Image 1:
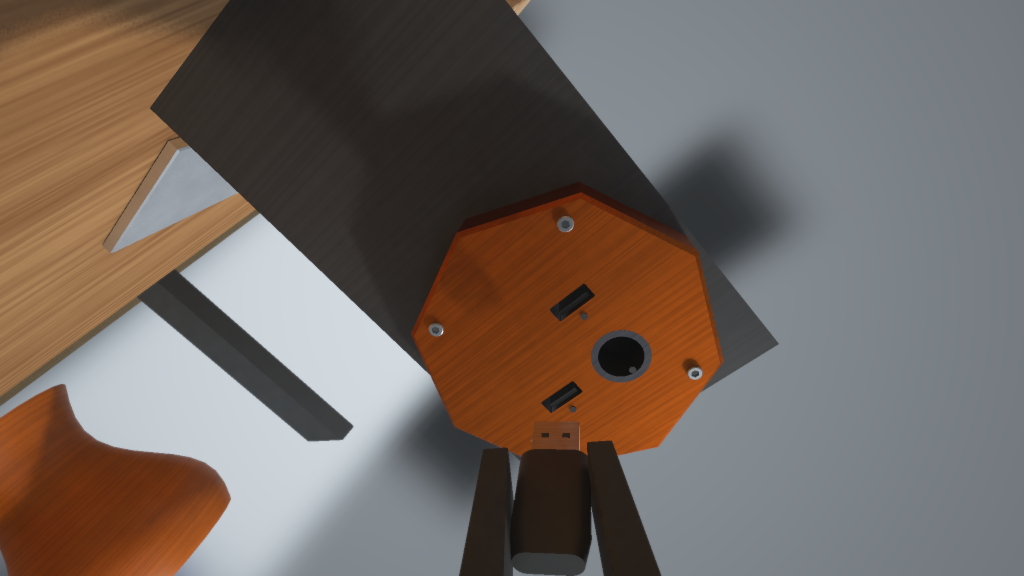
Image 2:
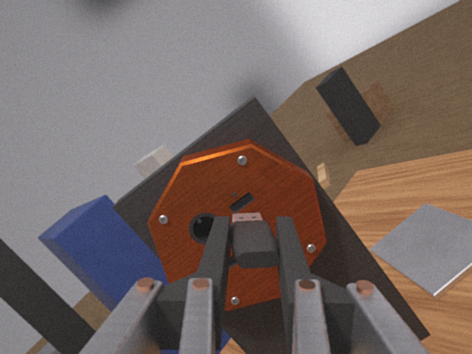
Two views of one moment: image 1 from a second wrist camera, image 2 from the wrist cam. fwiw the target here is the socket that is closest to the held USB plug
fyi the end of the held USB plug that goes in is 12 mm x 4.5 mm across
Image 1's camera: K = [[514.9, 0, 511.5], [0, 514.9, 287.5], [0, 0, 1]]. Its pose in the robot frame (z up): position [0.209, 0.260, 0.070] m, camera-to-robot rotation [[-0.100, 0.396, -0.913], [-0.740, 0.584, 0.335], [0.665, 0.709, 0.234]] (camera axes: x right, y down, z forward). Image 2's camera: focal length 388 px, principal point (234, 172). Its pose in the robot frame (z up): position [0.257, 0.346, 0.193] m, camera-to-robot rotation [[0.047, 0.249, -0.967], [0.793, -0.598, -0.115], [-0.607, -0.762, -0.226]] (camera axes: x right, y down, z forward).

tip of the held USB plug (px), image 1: (557, 427)
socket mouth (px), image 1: (561, 397)
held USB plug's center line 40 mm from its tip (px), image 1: (548, 561)
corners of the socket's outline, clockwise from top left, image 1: (540, 402), (572, 380), (583, 391), (551, 413)
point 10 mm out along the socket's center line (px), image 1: (561, 418)
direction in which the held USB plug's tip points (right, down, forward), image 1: [0.12, -0.41, 0.90]
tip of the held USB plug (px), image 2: (246, 217)
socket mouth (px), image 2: (241, 202)
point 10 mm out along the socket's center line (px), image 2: (242, 210)
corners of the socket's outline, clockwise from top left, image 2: (228, 206), (249, 191), (255, 199), (234, 214)
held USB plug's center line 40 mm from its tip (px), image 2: (258, 259)
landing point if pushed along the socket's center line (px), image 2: (244, 205)
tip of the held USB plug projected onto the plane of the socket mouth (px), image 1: (557, 393)
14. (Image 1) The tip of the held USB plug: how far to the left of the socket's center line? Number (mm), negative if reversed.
1.3
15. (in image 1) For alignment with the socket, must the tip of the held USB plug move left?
no
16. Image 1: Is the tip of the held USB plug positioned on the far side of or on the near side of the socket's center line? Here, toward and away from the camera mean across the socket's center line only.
near side
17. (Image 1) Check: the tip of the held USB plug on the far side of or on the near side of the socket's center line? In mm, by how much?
near side, 1.3 mm
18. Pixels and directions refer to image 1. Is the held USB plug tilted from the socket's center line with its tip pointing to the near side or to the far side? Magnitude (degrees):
near side, 2 deg
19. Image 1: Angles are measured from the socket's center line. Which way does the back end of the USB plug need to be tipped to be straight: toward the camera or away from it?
The back end needs to be tipped toward the camera.
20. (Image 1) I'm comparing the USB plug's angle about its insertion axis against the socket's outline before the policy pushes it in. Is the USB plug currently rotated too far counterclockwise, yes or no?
No.
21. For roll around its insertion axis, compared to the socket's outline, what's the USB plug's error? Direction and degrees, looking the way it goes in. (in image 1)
Clockwise 37°
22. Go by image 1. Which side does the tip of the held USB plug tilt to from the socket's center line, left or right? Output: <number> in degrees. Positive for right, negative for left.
2
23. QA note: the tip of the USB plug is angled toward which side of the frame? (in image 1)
Right
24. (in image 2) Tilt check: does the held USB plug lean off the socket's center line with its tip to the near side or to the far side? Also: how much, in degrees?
far side, 1 deg
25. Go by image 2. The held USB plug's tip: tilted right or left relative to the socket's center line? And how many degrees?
left, 2 deg
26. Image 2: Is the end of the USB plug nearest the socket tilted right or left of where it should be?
left
